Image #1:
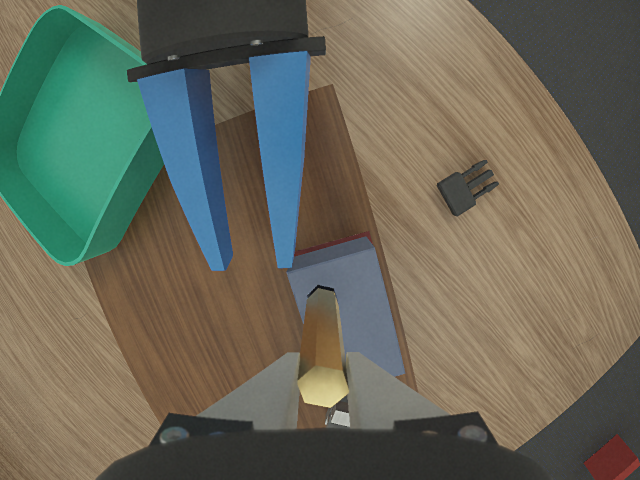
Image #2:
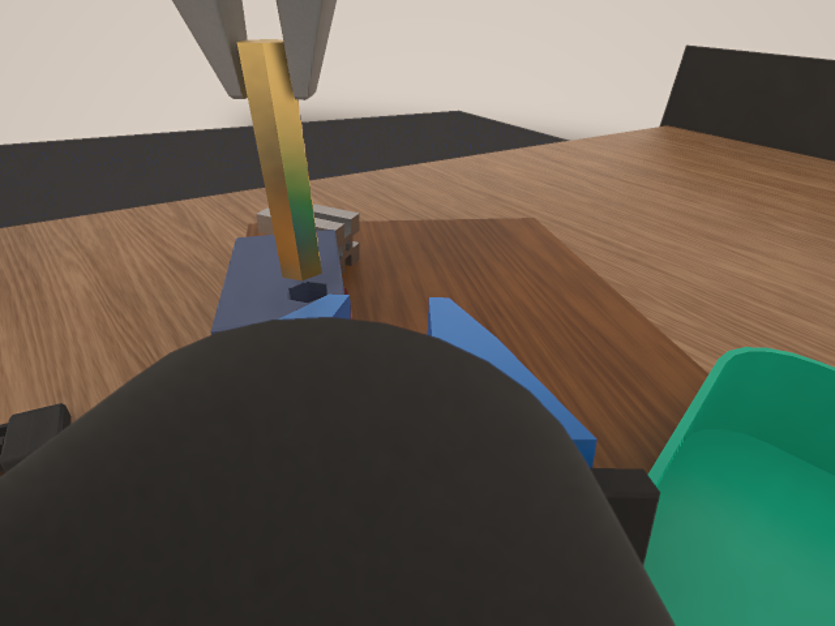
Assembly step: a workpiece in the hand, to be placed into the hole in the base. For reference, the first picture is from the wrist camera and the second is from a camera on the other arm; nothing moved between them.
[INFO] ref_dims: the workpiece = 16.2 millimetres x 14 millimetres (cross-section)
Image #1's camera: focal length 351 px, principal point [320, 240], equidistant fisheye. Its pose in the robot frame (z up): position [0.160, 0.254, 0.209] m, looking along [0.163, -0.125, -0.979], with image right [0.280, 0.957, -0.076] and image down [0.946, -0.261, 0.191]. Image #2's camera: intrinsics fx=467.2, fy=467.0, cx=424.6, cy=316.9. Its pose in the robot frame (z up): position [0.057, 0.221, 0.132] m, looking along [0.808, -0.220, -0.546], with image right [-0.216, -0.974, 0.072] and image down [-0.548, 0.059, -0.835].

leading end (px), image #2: [302, 270]
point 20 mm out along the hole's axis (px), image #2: [300, 244]
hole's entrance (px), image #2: [307, 291]
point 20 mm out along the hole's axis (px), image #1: [322, 313]
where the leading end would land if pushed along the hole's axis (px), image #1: [322, 296]
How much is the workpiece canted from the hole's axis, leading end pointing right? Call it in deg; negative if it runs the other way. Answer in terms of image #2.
0
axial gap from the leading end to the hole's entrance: 10.2 mm
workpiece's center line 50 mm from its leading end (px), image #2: [278, 128]
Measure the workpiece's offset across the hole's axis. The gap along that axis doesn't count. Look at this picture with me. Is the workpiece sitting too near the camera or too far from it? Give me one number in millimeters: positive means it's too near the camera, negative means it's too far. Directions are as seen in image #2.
+1.6 mm
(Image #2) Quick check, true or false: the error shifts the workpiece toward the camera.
True
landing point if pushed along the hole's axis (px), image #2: [306, 293]
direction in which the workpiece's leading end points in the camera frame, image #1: [0.01, -0.17, 0.99]
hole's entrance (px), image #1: [322, 299]
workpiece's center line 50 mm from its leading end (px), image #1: [323, 350]
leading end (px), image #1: [322, 303]
